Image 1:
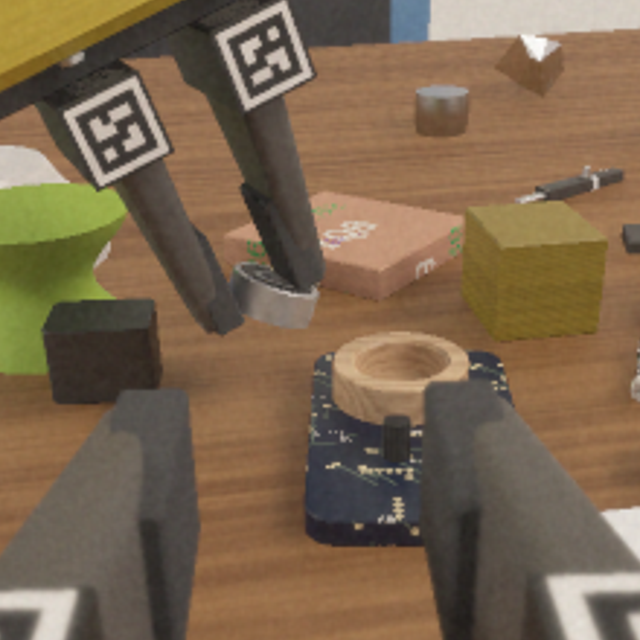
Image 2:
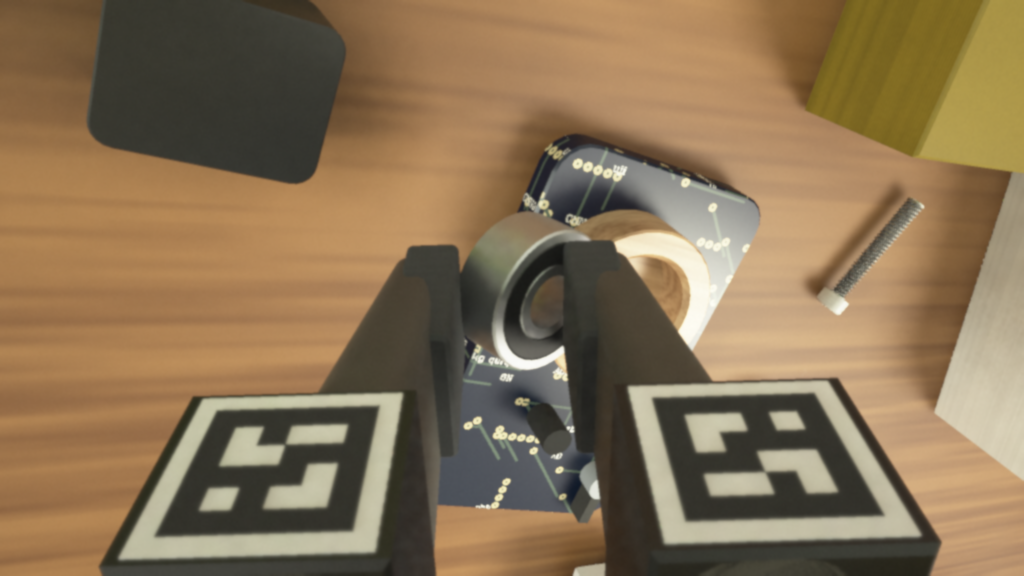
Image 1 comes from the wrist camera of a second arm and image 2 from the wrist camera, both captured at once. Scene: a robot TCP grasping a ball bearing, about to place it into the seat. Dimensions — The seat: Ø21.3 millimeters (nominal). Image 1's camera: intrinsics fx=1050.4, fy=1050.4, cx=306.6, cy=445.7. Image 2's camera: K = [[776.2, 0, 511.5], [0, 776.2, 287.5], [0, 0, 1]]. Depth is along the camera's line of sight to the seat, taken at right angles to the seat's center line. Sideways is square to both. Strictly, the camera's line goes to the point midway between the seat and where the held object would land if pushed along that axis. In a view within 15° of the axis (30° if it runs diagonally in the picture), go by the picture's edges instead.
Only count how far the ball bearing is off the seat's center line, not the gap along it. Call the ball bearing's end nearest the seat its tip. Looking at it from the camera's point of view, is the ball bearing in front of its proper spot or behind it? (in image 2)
front

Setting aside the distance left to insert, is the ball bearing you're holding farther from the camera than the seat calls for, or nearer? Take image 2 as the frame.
Nearer

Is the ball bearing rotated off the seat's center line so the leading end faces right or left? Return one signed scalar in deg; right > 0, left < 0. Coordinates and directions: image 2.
-17

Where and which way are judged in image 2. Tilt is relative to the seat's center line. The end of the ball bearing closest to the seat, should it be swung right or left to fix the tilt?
It should be swung right.

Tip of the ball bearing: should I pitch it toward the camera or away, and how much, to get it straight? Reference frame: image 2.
Away, 13°

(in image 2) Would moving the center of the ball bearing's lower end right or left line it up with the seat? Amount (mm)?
right, 11.0 mm

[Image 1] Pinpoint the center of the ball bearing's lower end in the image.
(266, 310)

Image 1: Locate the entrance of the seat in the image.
(400, 359)

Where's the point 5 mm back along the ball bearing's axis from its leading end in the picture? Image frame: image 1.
(273, 291)

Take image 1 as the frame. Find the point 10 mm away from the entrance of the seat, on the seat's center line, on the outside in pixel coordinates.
(401, 319)

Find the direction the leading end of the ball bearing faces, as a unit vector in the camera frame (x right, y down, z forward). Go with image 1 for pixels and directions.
[-0.32, 0.88, 0.36]

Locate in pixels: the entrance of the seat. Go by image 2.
(632, 313)

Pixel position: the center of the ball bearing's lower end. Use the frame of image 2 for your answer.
(512, 280)

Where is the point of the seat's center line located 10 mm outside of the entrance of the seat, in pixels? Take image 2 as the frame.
(661, 343)

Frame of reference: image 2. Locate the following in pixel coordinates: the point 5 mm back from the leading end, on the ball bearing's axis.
(536, 293)

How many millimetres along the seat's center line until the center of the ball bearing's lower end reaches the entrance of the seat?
10.4 mm

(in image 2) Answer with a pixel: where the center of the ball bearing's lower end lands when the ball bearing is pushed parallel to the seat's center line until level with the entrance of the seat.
(488, 249)

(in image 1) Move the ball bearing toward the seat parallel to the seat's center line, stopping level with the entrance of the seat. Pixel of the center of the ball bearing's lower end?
(268, 351)
